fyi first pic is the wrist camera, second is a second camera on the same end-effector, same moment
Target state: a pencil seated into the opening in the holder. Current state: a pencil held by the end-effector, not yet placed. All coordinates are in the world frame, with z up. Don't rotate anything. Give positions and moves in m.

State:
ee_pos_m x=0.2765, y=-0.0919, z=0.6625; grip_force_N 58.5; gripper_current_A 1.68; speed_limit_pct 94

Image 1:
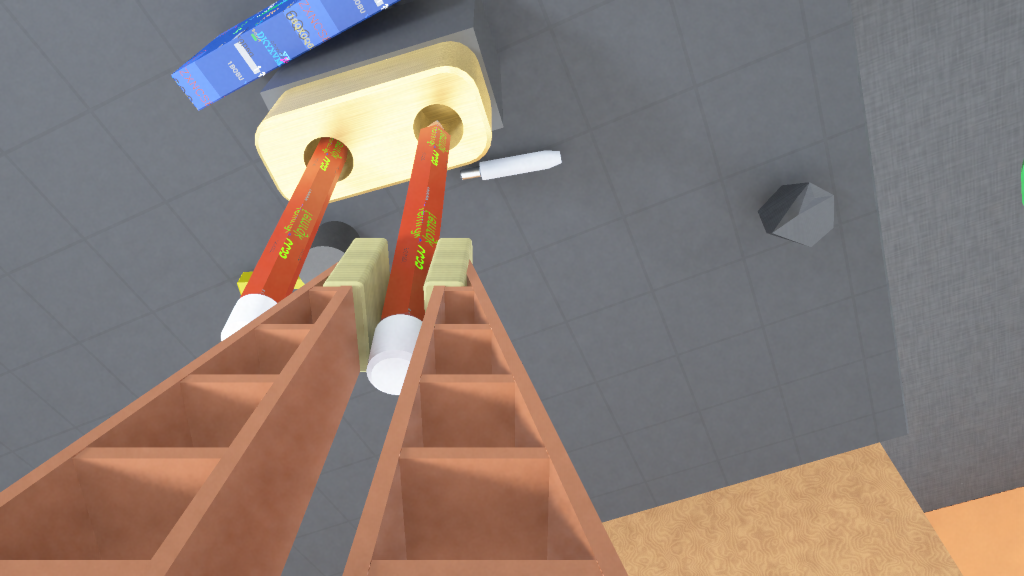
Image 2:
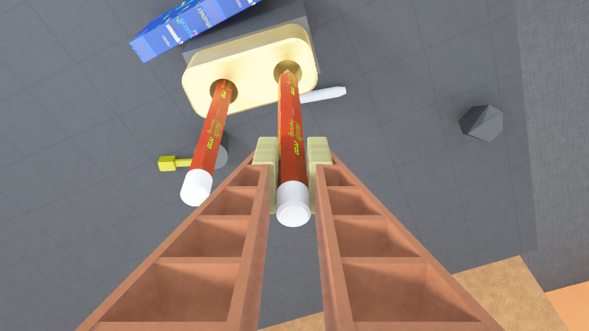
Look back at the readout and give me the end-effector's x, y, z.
x=0.2765, y=-0.0919, z=0.6625

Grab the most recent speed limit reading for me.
94%

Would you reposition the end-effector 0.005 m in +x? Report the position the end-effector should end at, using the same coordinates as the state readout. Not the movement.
x=0.2815, y=-0.0919, z=0.6625
